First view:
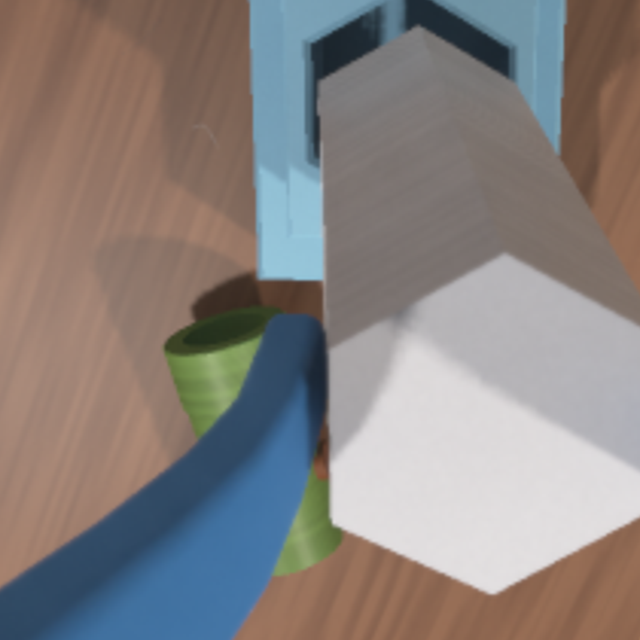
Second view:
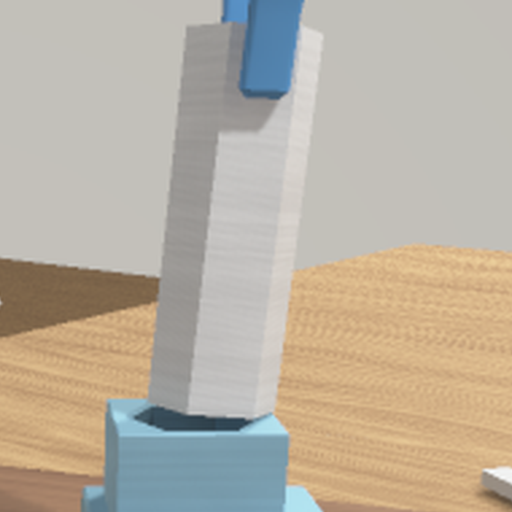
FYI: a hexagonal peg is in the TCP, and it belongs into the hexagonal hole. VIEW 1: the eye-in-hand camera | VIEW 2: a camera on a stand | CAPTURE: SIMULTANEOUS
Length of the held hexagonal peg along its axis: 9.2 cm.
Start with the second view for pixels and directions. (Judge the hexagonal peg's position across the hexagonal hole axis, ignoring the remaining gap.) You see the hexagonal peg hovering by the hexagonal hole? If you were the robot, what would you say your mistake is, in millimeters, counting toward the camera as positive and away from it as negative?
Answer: -2 mm

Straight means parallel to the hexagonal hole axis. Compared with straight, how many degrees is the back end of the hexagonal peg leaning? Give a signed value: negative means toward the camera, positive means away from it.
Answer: +5.4°

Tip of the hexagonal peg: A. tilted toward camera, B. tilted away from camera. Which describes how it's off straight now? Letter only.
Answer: A

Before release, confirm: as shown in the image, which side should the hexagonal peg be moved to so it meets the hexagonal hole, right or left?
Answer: Left

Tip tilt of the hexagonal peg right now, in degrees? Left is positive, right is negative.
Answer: +3.7°

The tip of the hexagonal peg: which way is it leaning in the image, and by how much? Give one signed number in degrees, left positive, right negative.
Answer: 3.7°

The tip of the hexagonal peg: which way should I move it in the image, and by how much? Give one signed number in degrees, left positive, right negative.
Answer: -3.7°
